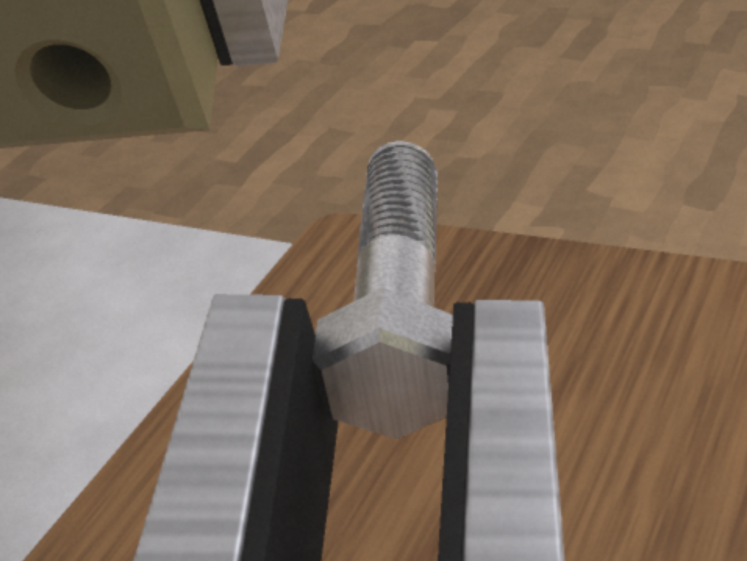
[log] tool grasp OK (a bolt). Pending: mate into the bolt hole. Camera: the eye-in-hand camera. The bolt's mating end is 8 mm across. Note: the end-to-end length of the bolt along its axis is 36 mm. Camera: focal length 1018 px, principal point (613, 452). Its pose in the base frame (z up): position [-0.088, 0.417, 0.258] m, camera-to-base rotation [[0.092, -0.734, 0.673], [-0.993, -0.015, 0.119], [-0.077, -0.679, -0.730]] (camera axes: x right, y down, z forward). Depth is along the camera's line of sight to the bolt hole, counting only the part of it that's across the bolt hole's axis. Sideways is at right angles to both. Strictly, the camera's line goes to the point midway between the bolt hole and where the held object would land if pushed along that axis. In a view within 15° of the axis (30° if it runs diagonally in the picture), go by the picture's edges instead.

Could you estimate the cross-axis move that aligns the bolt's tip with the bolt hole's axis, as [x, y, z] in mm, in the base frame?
[-10.0, 35.9, 5.6]
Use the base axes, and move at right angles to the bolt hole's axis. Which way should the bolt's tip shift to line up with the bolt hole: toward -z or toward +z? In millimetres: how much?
6 mm +z
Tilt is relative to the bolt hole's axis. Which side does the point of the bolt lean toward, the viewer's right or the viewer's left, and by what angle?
The viewer's right, 5°
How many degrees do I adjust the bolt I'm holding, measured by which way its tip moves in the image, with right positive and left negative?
-5°
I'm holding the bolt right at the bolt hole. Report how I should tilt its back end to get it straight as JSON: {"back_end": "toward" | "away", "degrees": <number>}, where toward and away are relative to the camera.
{"back_end": "away", "degrees": 2}
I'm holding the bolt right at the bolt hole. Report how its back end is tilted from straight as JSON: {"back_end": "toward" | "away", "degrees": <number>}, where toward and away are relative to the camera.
{"back_end": "toward", "degrees": 2}
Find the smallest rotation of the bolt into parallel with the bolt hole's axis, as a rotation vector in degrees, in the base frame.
[1, -4, 4]
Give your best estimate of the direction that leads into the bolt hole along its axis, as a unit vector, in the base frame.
[0.96, 0.25, 0.12]
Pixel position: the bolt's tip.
(402, 170)
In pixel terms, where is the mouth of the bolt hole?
(69, 84)
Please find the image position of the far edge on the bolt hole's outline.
(71, 115)
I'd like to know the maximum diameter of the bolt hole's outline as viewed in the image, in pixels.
86
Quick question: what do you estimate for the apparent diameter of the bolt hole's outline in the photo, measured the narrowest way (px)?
60
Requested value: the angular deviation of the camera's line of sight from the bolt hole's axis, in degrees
36
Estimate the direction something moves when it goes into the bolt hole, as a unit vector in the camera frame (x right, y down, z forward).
[-0.17, -0.79, 0.59]
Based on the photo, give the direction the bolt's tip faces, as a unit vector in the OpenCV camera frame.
[-0.10, -0.75, 0.65]
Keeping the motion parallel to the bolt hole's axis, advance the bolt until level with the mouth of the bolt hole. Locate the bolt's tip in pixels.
(395, 79)
